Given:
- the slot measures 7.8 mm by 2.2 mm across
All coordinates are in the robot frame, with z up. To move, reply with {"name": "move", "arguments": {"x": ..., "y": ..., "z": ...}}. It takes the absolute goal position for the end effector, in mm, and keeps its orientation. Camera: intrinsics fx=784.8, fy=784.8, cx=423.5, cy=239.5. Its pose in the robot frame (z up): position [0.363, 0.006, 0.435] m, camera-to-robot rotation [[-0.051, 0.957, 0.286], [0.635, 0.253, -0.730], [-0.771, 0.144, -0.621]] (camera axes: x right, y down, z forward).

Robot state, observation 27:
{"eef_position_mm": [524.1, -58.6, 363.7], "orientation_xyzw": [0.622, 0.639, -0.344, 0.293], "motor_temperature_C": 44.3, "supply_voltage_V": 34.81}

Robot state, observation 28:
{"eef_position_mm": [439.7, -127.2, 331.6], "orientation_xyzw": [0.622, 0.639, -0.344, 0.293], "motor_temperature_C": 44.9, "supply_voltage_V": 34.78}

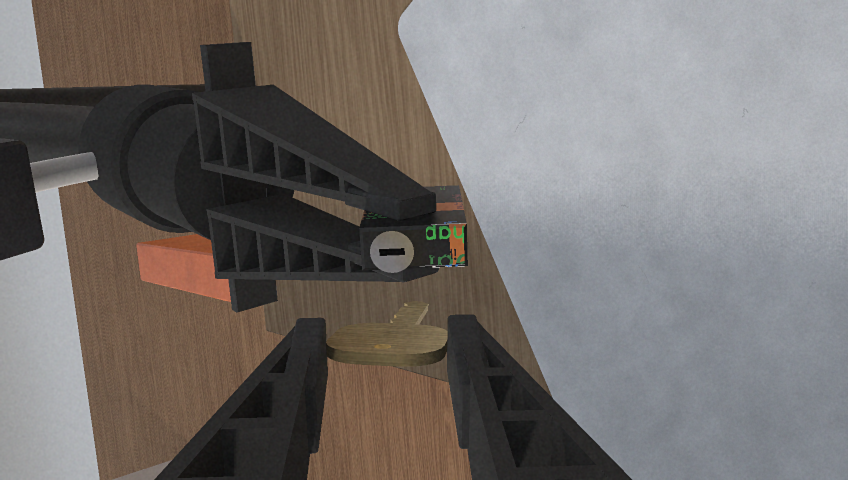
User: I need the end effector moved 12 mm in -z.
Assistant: {"name": "move", "arguments": {"x": 439.7, "y": -127.2, "z": 319.6}}

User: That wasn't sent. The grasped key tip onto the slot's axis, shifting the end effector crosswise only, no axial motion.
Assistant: {"name": "move", "arguments": {"x": 428.9, "y": -132.5, "z": 338.0}}
